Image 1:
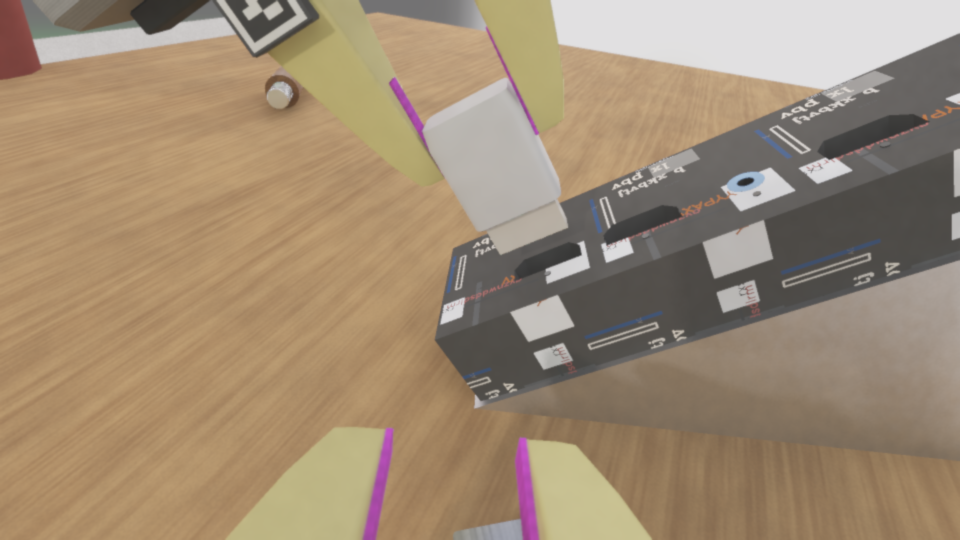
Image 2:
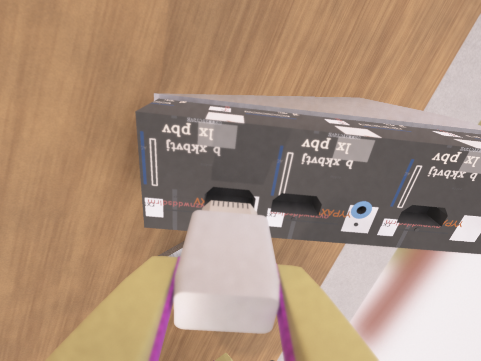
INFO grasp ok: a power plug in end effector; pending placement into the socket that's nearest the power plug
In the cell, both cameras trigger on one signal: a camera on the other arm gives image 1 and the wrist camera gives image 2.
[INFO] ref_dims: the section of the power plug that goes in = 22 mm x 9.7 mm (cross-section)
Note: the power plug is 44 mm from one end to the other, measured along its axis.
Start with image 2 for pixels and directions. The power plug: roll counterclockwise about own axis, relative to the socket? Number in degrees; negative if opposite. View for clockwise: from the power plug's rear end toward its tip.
0.0
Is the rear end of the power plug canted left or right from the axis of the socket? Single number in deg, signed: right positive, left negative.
0.0
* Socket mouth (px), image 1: (546,259)
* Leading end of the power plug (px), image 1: (533,233)
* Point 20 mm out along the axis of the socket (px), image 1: (519,208)
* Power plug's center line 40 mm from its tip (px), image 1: (471,117)
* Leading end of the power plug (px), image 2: (229,211)
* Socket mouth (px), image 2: (230,198)
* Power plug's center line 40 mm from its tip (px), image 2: (225,300)
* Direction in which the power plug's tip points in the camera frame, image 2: [-0.01, -0.45, 0.89]
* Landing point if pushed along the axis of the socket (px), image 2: (230,198)
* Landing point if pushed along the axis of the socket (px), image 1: (546,259)
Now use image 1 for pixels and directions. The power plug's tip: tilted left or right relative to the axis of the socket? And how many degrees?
0.0°
